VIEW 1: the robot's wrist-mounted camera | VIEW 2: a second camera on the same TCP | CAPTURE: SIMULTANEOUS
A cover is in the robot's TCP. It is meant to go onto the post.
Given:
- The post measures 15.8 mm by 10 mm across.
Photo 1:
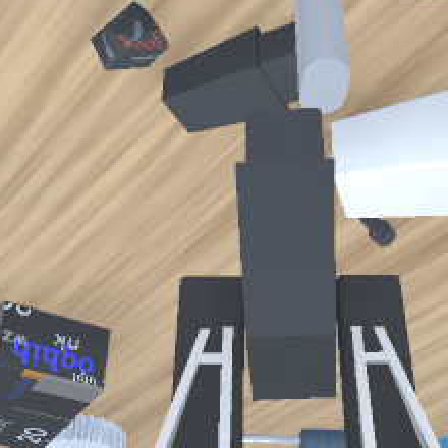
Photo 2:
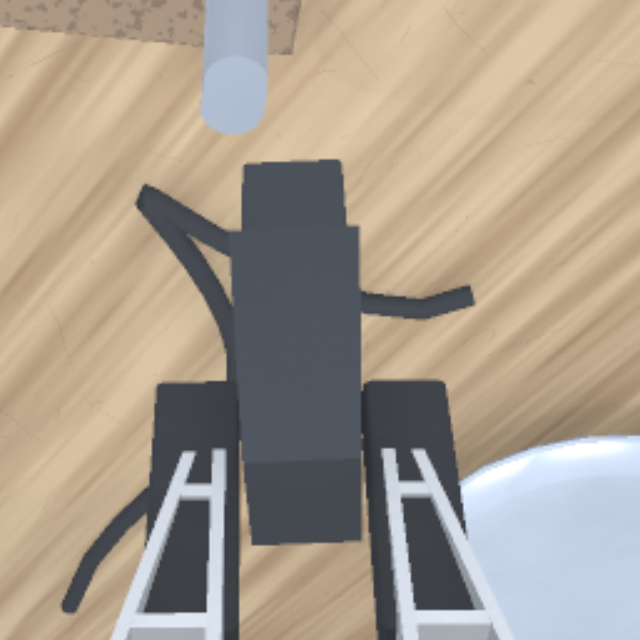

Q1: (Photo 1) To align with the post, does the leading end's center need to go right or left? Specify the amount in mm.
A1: 9 mm right
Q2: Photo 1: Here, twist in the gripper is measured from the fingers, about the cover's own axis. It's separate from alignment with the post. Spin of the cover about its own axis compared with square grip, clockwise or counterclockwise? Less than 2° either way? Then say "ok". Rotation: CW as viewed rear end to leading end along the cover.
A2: Counterclockwise
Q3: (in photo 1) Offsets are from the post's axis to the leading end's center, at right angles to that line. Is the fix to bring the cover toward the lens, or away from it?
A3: Away from the lens, 4 mm.
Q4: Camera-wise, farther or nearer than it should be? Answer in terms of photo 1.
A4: Nearer
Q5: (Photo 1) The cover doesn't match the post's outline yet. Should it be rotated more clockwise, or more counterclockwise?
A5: It should be rotated more clockwise.
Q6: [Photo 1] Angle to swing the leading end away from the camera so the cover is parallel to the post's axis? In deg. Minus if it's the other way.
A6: 0.0
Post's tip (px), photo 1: (324, 86)
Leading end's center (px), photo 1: (285, 146)
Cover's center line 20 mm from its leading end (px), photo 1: (287, 225)
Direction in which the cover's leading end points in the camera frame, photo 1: [-0.02, -0.69, 0.72]
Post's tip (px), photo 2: (234, 96)
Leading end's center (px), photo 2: (294, 210)
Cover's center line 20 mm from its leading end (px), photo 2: (298, 314)
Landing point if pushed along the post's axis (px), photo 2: (291, 114)
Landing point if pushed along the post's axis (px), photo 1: (282, 73)
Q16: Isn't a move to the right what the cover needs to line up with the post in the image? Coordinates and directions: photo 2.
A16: No
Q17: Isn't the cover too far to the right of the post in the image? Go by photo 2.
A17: Yes
